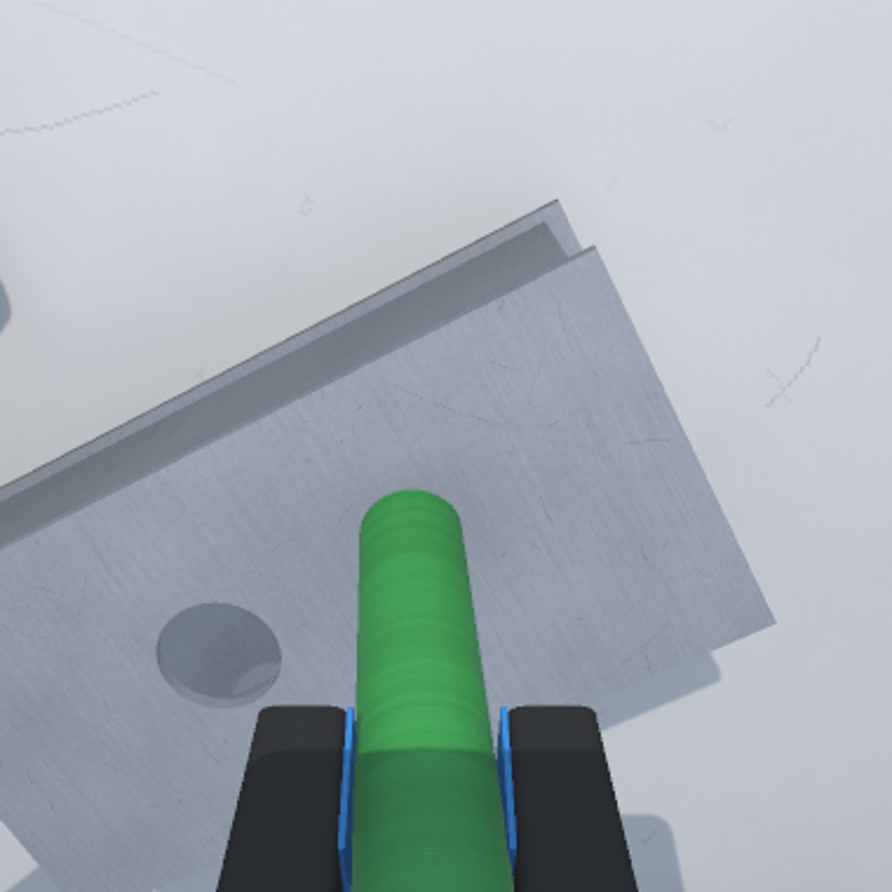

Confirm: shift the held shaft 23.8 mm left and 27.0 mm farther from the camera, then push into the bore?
No. Swing the held shaft's back end 4° left and 5° closer to the camera, pivoting on its tip. Then make that move, and push it straight in.
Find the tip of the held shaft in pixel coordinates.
(411, 533)
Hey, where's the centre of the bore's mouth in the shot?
(218, 656)
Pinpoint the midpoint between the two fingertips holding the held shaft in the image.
(427, 738)
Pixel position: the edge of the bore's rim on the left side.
(156, 645)
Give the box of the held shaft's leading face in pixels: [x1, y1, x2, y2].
[360, 489, 461, 574]
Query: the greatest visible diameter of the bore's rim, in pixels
126 px
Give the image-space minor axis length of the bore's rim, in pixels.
105 px
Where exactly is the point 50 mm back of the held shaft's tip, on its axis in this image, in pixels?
(429, 836)
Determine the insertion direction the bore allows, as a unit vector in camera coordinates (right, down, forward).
[0.00, -0.32, 0.95]
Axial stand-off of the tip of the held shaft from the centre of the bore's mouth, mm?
1.0 mm
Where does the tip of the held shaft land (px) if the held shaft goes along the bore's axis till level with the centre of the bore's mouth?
(411, 529)
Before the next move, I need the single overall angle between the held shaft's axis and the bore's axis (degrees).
7°
